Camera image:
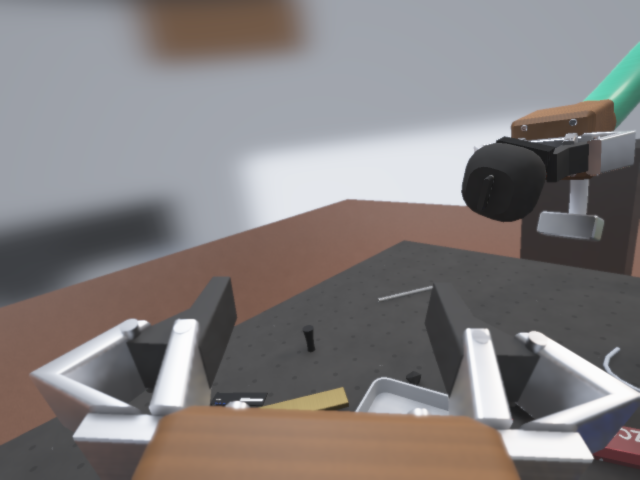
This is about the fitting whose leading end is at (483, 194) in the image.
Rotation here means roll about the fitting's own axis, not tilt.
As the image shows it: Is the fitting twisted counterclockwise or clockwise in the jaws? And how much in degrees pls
19 degrees clockwise

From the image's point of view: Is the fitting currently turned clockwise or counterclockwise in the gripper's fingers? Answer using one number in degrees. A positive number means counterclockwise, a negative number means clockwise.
-19

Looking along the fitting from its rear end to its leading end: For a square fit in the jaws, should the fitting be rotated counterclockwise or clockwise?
clockwise

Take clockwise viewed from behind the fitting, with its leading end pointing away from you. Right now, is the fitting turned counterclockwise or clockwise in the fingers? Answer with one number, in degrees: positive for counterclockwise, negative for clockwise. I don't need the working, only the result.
19
